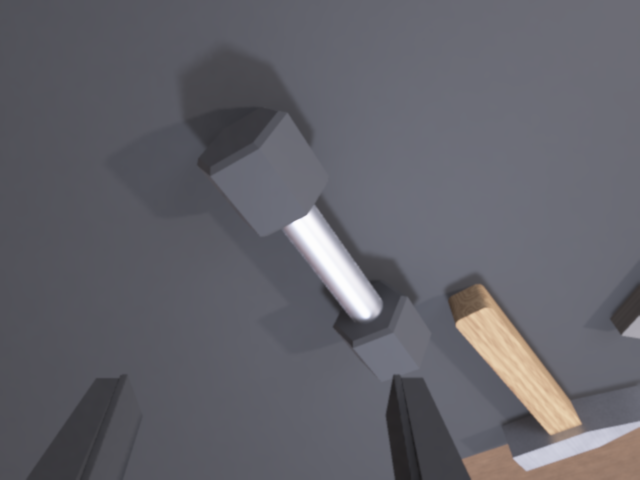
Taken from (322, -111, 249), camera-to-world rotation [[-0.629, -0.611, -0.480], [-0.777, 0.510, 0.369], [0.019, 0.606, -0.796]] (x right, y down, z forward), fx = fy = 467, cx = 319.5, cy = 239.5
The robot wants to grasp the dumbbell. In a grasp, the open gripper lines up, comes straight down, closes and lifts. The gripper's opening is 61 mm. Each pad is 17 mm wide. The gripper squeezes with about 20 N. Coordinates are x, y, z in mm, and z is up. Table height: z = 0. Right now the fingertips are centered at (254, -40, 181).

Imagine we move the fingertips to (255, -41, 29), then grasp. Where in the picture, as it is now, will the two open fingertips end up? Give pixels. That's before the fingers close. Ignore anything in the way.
(226, 127) and (348, 128)

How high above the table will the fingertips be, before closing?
29 mm

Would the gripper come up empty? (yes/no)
yes
